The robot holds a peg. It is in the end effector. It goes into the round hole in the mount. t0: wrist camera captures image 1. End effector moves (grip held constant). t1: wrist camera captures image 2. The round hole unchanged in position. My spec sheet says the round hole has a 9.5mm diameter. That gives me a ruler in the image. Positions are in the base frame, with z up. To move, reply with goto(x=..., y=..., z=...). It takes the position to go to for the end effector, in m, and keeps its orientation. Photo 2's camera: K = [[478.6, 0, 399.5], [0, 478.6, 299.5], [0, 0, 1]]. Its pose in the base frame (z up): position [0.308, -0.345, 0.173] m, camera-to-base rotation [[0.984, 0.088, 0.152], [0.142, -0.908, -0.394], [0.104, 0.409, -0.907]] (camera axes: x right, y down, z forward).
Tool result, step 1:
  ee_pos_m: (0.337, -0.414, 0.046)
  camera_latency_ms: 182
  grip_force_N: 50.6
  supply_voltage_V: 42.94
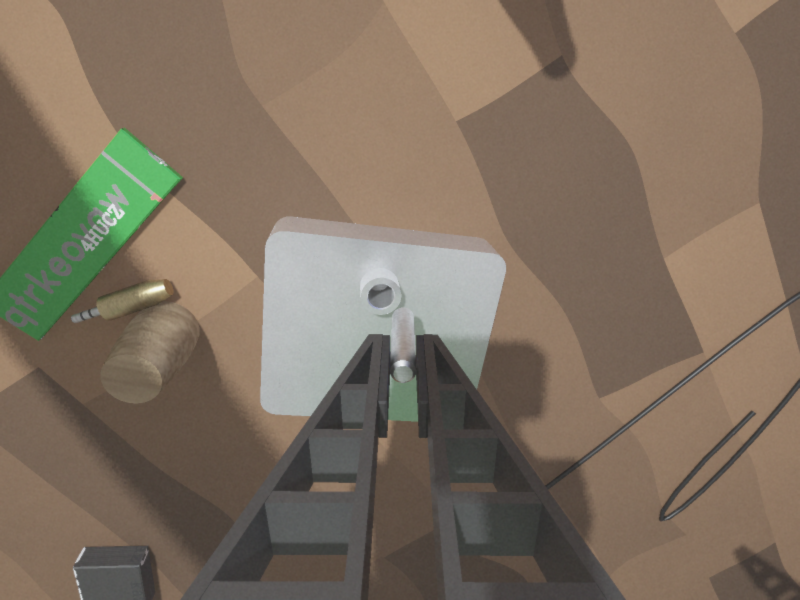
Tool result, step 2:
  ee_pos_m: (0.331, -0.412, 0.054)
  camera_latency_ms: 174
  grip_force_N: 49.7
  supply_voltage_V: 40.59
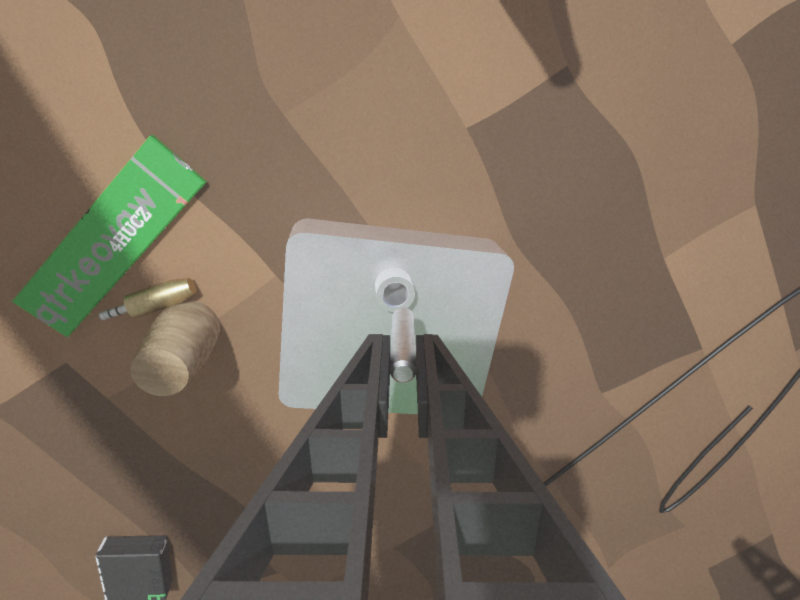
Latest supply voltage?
40.59 V
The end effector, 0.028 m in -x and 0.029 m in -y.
goto(x=0.303, y=-0.441, z=0.054)
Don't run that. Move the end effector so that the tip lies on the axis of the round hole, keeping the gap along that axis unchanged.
goto(x=0.331, y=-0.413, z=0.054)
